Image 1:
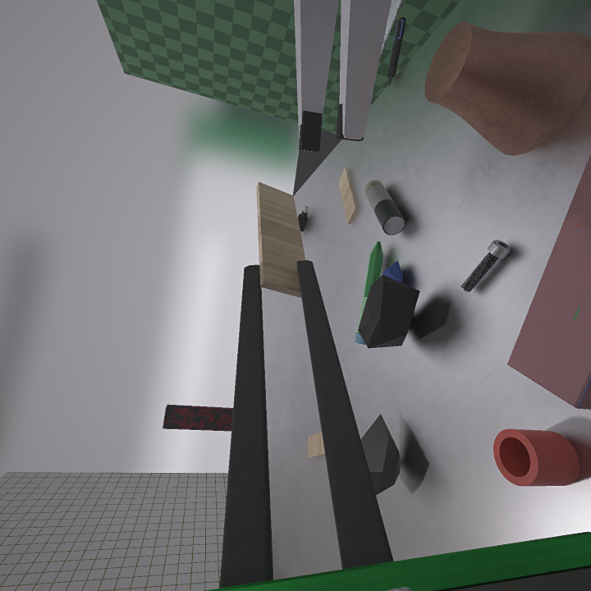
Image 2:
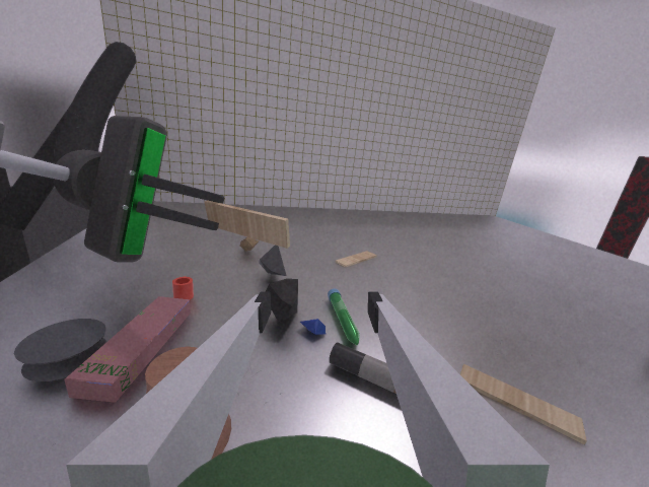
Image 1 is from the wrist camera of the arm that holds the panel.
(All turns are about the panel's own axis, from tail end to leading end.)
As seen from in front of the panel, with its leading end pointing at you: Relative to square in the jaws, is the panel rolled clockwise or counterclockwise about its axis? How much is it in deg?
counterclockwise, 28.1 degrees
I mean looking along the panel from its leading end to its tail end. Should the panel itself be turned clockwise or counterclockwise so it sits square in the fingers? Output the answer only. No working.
clockwise
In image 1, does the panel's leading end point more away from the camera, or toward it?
away
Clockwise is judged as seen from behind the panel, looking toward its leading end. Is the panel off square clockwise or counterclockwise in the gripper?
clockwise
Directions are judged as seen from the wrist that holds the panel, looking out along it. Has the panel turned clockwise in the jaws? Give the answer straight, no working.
yes
